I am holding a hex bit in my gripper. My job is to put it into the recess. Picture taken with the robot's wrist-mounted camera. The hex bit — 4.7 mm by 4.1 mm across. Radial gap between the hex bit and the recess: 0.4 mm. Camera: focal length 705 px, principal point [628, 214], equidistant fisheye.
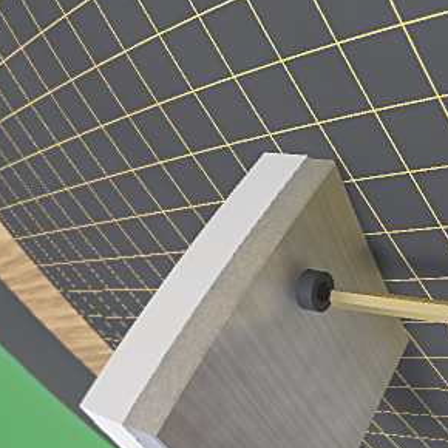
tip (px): [334, 297]
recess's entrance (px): [323, 292]
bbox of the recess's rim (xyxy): [316, 280, 329, 303]
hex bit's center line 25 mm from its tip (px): [428, 309]
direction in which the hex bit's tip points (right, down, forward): [-0.98, -0.06, 0.21]
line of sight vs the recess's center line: 56°
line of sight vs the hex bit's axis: 54°
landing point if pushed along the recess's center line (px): [324, 295]
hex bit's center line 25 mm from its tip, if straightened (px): [430, 313]

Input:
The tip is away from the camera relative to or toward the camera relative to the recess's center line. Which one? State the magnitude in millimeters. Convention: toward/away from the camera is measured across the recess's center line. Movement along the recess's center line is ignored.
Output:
away, 0.8 mm

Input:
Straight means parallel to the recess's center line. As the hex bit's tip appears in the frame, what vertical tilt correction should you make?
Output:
Tip tilted up

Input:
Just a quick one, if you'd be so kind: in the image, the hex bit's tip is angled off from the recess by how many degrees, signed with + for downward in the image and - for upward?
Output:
+2°

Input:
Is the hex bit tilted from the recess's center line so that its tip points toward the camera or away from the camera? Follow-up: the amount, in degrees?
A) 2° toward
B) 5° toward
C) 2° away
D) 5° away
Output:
C

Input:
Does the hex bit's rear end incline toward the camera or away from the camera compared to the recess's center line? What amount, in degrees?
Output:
toward, 2°

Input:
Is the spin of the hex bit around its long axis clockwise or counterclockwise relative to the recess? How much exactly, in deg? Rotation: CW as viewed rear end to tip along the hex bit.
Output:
Hard to tell from this view: probably between 24° clockwise and 8° counterclockwise. A closer look or another angle would help.

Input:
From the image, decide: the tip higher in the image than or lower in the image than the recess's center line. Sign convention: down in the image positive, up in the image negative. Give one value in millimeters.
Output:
0.7
